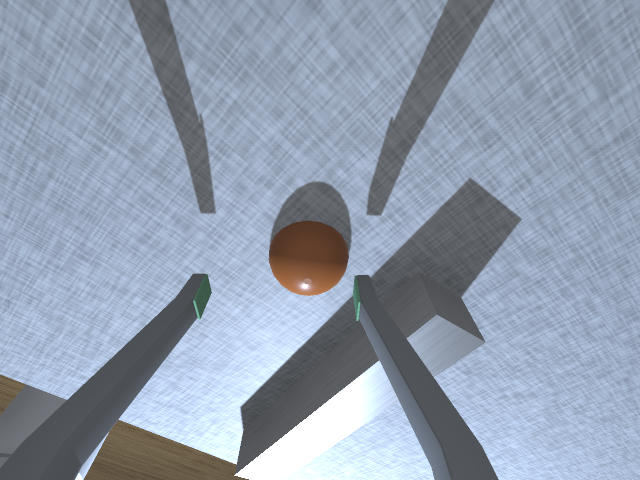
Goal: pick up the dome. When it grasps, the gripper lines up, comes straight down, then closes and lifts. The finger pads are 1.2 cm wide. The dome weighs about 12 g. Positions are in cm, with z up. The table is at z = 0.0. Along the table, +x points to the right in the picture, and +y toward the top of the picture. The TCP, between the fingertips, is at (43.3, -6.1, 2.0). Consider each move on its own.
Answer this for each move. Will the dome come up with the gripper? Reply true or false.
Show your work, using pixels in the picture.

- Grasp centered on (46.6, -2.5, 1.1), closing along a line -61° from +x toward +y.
Open fingertips: (313, 137) and (381, 262)
Their height above the table: 1.1 cm
Way in: clear.
Between the pads: nothing. They close 1.0 cm to the side of it.
Answer: false

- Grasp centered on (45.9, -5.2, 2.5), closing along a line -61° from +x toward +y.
Open fingertips: (296, 217) and (366, 322)
Their height above the table: 2.5 cm
Way in: clear.
Between the pads: nothing. They close 0.5 cm short of it.
Answer: false
